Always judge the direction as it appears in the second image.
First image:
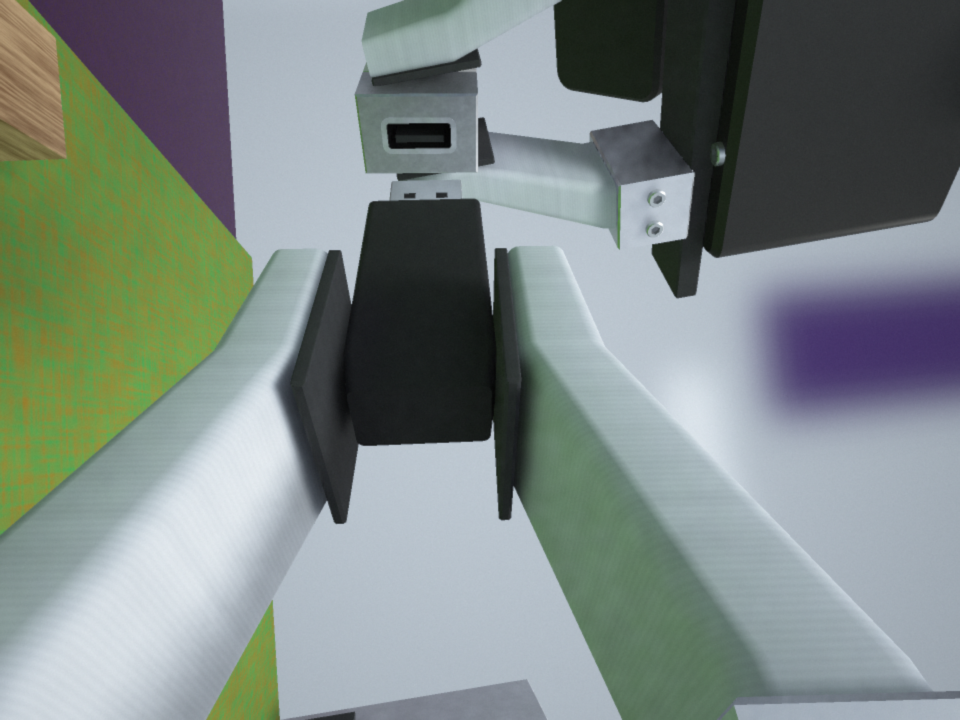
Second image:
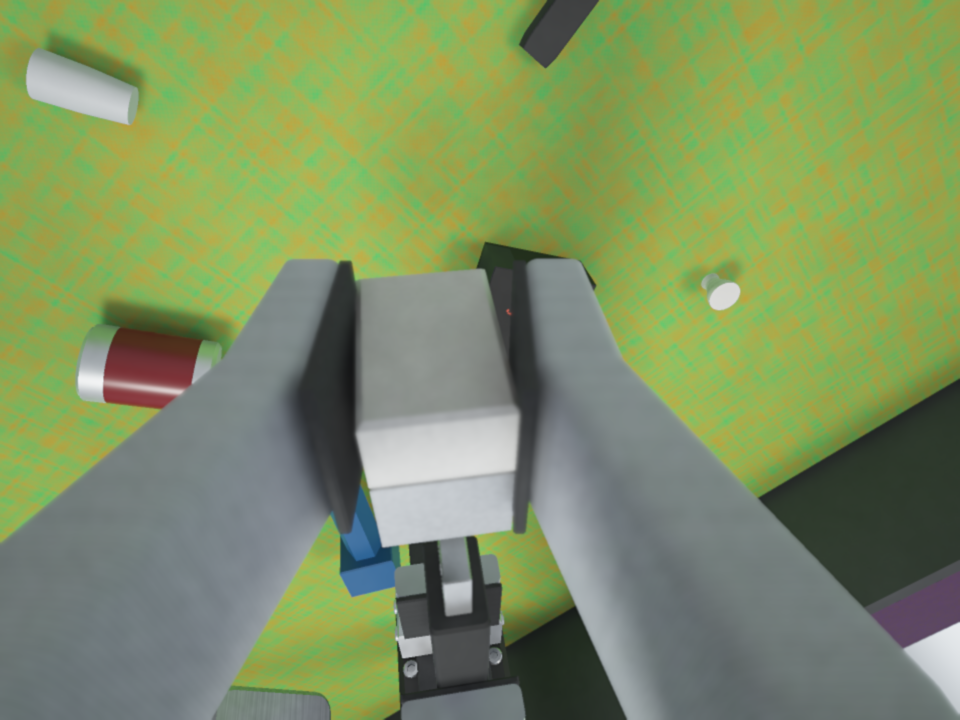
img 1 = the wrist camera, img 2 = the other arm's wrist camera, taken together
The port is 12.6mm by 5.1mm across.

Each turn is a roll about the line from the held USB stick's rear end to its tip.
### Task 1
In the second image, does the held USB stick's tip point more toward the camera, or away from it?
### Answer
Toward
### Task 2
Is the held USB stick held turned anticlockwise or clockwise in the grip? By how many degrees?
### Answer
0°
